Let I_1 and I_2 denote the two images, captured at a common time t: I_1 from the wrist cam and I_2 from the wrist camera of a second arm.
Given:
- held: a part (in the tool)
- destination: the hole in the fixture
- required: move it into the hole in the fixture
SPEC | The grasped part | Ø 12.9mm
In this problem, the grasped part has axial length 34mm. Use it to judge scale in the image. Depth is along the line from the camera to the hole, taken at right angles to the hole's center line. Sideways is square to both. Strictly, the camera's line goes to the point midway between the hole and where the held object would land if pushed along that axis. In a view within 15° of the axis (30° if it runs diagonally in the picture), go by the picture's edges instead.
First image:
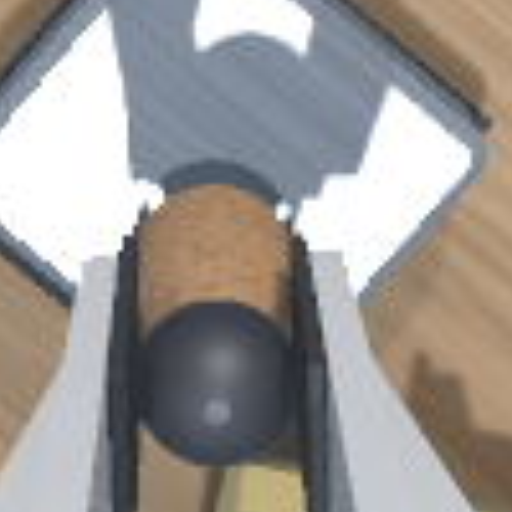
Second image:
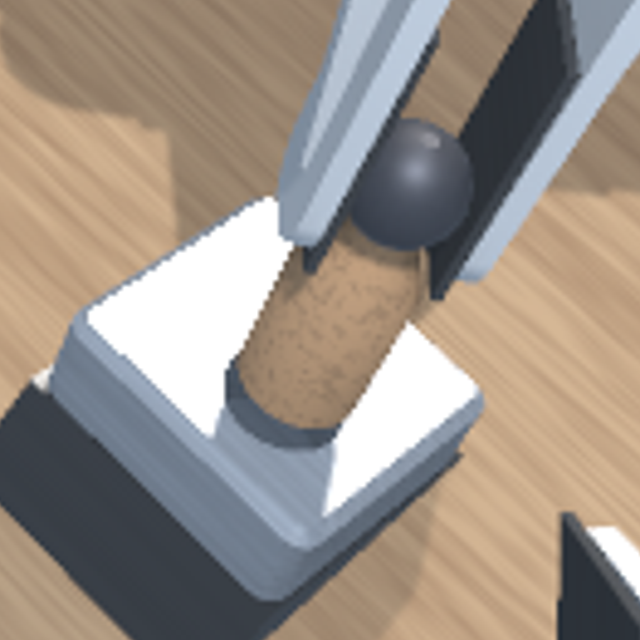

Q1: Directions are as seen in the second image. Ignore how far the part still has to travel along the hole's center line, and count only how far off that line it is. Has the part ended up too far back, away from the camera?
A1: No
